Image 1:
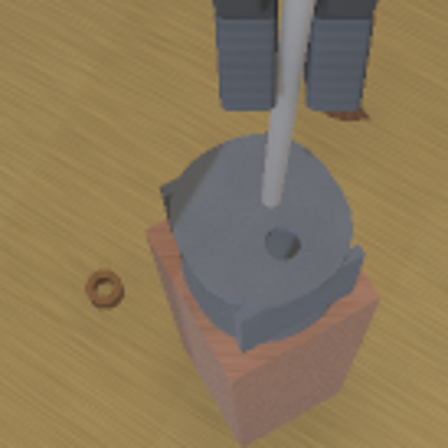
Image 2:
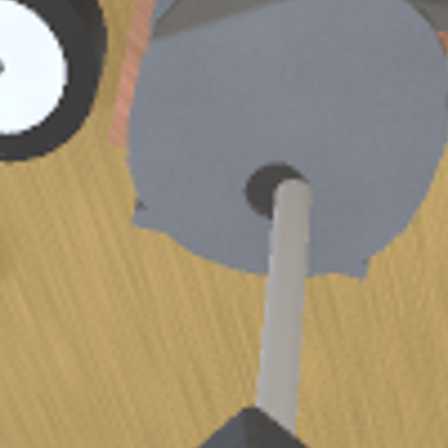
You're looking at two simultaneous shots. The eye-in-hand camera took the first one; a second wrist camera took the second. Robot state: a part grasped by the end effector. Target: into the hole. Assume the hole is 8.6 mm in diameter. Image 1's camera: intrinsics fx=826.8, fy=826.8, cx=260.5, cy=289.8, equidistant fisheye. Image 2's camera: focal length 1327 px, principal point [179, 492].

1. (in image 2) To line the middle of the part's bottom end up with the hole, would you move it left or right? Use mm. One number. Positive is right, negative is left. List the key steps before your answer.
Tip at [293, 194], hole at [276, 191]
Gap along the axis ≈ 11.9 mm
Pushed straight in, it lands at [294, 149]
Its miss has a component of 16.4 px right
Scale that way ≈ 7.42 px/mm
Offset = 16.4 / 7.42 = 2.2 mm
Answer: -2.2
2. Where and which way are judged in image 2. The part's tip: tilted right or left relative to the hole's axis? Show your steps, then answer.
Tip at [293, 194]
30 mm back along its center line: [280, 351]
If it were straight, that would be at [288, 333]
The difference has a component of 7.3 px left
At about 9.04 px/mm, that's 7.3 / 9.04 = 0.8 mm
Its rear end leans asin(0.8 / 30) = 2° that way, so its tip points right
Answer: right
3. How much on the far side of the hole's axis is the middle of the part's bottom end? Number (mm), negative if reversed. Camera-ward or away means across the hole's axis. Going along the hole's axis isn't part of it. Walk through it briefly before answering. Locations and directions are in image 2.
Image 2: tip at [293, 194], hole at [276, 191]
Image 1: tip at [271, 198], hole at [282, 243]
Let g be the gap along the axis, d the offset away from image 2's camera, and s the offset to the right in image 2
s ≈ 2.2 mm
In image 2 it looks 0.3 mm out along the axis: 0.5 g + 0.87 d - 0.01 s = 0.3
In image 1 it looks 10.1 mm out along the axis: 0.38 g - 0.62 d + 0.68 s = 10.1
Solving: g = 12.0 mm, d = -6.5 mm
Answer: -6.5
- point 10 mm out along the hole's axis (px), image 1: [283, 226]
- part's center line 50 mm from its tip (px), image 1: [285, 95]
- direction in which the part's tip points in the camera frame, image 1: [-0.04, 0.25, 0.97]
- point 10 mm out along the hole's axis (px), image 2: [274, 230]
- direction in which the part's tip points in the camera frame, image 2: [0.10, -0.74, 0.67]
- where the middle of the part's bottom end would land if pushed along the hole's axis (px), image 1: [270, 219]
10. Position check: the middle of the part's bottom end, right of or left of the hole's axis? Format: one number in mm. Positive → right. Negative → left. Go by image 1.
-3.2
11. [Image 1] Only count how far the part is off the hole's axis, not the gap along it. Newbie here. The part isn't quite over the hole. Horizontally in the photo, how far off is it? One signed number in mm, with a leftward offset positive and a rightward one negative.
+3.2 mm
